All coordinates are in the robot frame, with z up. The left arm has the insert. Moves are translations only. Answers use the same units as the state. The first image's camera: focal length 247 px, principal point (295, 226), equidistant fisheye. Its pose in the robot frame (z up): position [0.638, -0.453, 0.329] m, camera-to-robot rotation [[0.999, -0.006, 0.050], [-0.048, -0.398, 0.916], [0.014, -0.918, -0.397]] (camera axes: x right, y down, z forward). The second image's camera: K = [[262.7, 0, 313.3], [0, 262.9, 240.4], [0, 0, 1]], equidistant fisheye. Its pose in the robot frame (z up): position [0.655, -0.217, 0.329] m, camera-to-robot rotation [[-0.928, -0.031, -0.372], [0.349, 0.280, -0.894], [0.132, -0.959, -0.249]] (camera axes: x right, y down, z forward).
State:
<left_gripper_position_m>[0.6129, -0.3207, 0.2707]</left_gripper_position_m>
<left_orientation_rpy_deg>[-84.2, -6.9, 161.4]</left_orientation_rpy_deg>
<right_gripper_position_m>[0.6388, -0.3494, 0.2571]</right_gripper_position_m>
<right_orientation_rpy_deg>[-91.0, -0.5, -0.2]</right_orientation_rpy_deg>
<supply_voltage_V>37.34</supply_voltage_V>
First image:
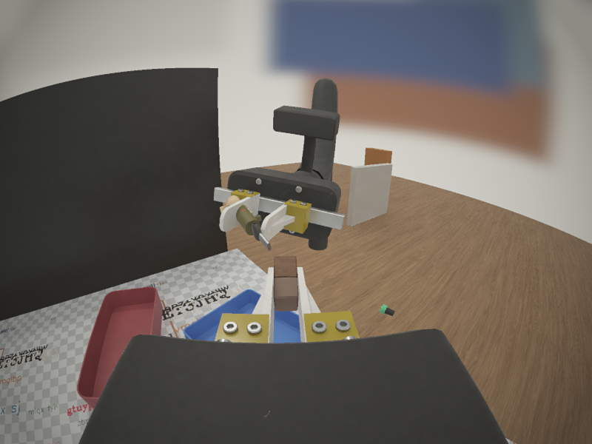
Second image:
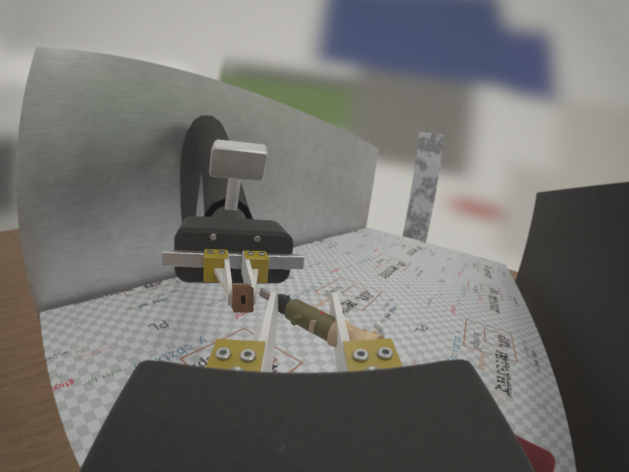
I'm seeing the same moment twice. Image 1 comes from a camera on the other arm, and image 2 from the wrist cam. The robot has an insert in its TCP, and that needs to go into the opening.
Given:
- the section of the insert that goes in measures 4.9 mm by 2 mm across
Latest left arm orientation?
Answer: [-84.2, -6.9, 161.4]

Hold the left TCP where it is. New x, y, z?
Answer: [0.6129, -0.3207, 0.2707]

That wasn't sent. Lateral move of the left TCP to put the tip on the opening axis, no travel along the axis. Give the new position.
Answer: [0.6214, -0.3189, 0.2657]
